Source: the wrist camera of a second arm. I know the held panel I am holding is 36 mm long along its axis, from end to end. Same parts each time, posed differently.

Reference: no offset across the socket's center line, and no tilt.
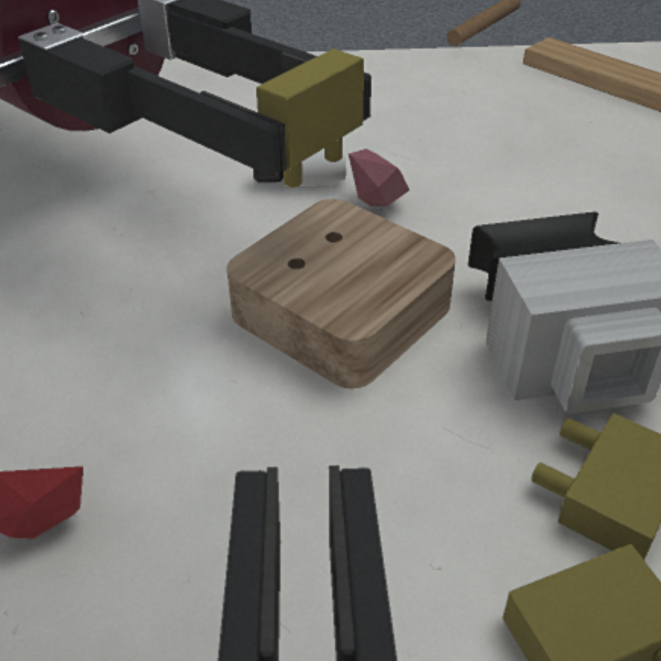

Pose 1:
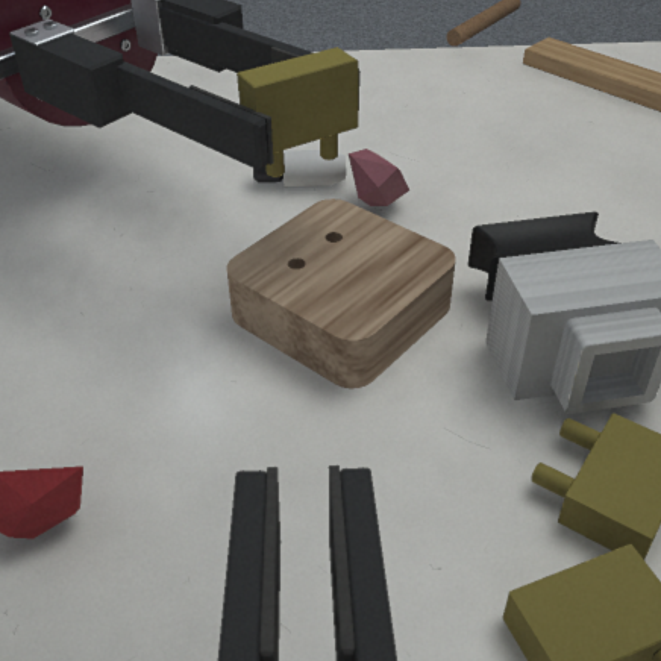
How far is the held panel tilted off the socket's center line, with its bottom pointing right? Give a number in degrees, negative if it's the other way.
+1
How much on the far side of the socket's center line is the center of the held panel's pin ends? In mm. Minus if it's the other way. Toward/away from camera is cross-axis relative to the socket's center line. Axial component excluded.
+3.9
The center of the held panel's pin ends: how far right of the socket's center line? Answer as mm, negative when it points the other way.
-3.7
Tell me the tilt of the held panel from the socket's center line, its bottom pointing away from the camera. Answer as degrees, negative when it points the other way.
-1
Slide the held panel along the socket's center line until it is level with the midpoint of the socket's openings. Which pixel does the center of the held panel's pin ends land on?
[305, 244]
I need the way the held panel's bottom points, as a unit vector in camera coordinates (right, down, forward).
[0.04, 0.78, 0.63]

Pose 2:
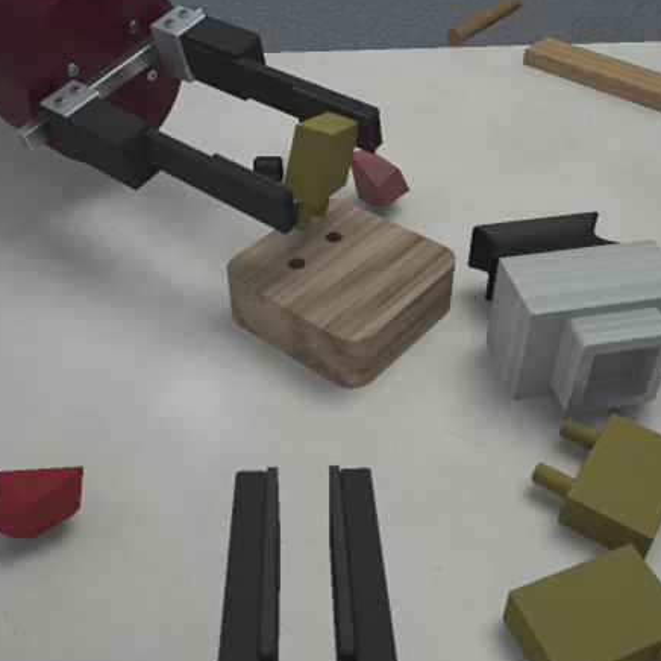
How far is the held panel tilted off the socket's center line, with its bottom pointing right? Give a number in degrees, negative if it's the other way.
-13
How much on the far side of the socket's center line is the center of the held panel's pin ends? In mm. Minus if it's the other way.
-2.3
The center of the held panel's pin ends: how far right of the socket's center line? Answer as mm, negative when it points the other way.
-2.2
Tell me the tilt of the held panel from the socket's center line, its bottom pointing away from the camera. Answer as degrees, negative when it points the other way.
-17
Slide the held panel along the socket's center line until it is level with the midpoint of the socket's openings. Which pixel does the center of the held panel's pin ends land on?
[309, 254]
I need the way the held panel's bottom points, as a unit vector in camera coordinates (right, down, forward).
[-0.20, 0.91, 0.37]

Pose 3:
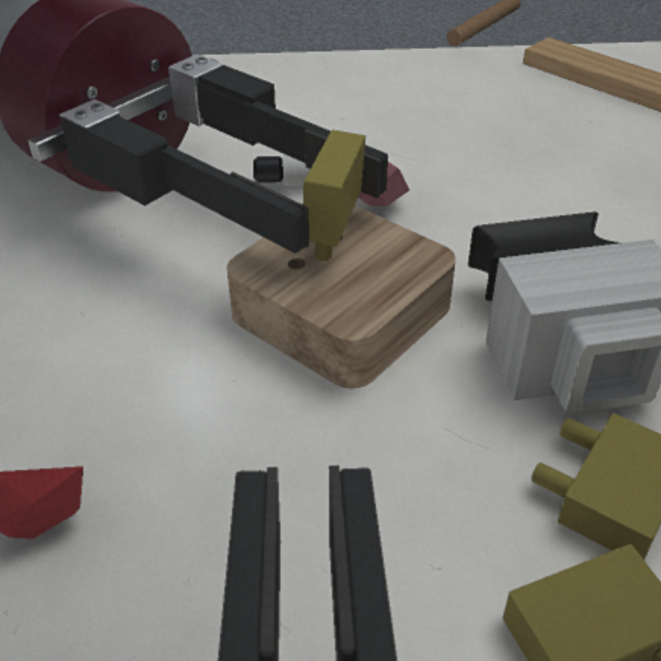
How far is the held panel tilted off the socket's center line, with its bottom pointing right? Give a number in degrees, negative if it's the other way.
-4
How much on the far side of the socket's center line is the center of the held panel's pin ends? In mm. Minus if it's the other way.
+5.5
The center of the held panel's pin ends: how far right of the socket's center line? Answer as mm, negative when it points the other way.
+5.7
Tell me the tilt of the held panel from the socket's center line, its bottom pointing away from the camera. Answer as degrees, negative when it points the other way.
0
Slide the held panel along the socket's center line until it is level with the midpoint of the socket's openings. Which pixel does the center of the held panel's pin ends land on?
[330, 241]
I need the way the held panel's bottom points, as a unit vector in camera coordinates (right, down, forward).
[-0.04, 0.76, 0.64]

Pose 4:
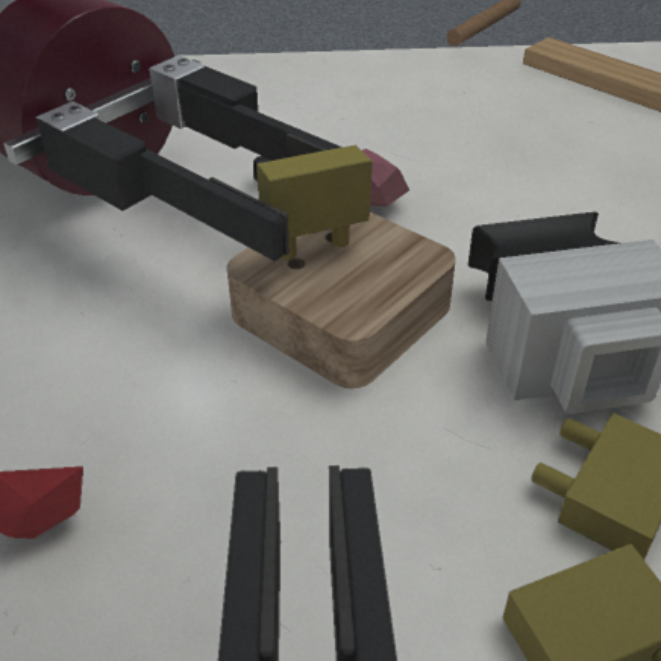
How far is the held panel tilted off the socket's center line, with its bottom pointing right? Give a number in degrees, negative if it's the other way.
-1
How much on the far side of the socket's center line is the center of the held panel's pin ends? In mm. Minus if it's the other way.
-2.6
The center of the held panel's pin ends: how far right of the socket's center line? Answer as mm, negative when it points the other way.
-0.4
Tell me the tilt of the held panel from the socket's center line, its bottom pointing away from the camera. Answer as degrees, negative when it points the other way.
-3
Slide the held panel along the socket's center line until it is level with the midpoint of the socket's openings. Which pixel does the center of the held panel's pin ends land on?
[314, 254]
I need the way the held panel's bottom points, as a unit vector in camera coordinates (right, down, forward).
[-0.01, 0.80, 0.60]

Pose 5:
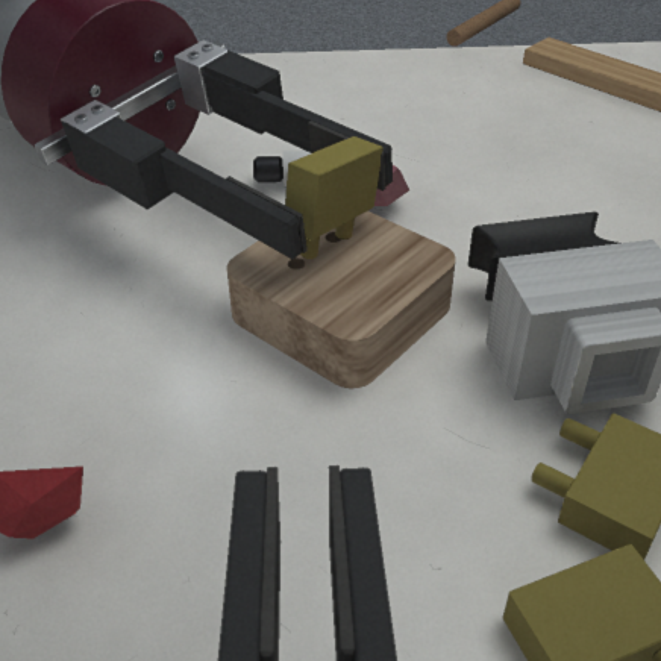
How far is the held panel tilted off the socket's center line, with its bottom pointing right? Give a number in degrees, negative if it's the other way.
-7
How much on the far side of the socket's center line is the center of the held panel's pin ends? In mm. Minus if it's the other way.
-1.9
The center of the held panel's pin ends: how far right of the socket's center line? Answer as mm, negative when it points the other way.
+4.1
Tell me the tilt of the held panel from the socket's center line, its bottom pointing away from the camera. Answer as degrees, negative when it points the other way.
-7
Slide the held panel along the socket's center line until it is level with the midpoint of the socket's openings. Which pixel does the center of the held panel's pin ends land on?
[326, 253]
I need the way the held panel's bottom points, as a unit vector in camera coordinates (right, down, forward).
[-0.10, 0.84, 0.53]

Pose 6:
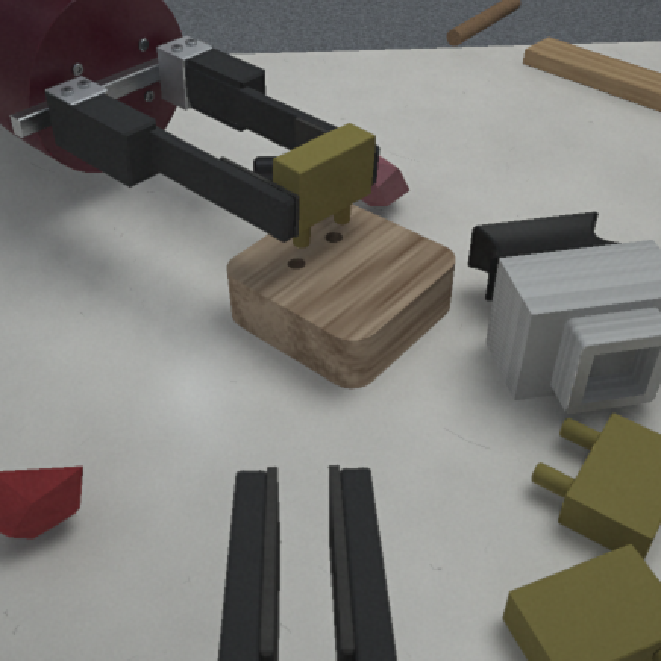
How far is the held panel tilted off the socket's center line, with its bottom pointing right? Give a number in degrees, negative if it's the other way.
-3
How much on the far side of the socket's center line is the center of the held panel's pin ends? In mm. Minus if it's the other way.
+2.9
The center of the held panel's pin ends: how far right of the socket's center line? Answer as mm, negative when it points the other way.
+2.5
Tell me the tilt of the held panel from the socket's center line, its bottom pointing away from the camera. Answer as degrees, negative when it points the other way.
+1
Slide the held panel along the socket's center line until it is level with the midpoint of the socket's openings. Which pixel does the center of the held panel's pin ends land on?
[322, 245]
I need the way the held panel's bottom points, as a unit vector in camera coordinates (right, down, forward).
[-0.03, 0.76, 0.65]

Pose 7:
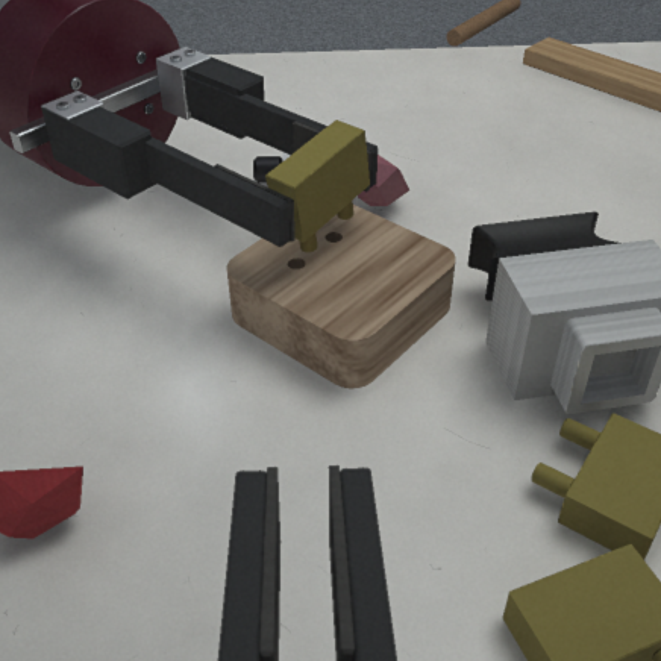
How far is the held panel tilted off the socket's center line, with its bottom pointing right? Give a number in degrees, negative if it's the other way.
+6
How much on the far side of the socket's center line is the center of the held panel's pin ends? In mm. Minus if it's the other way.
+3.3
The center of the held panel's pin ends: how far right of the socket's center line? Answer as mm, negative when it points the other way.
+4.7
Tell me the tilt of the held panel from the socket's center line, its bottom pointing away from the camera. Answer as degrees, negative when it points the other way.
+6
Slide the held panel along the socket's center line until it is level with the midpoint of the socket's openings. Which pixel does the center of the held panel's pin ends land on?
[327, 244]
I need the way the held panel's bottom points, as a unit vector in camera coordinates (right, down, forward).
[0.12, 0.69, 0.71]
